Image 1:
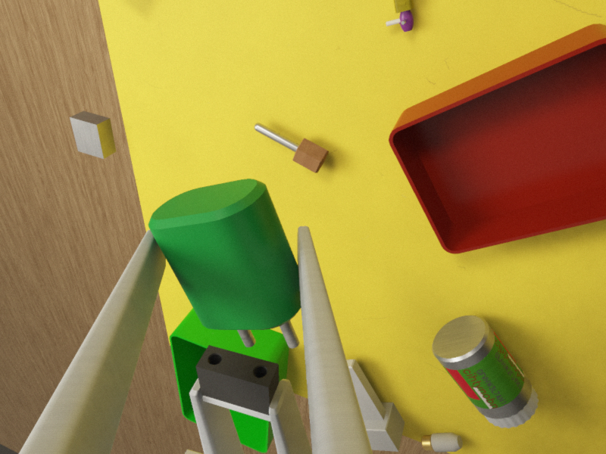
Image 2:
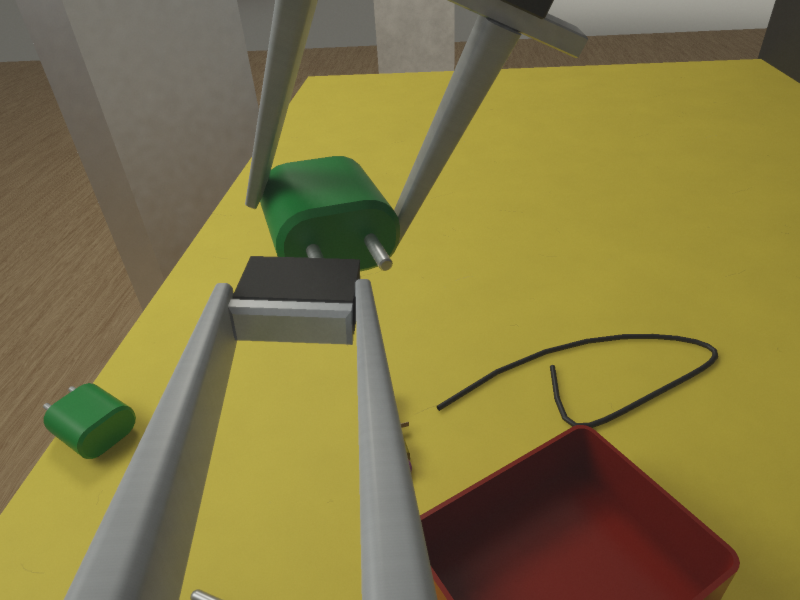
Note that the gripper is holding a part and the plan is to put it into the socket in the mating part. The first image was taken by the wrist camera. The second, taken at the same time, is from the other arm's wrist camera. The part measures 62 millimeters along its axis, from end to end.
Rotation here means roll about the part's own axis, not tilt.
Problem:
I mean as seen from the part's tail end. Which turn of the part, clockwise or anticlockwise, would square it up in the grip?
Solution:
anticlockwise
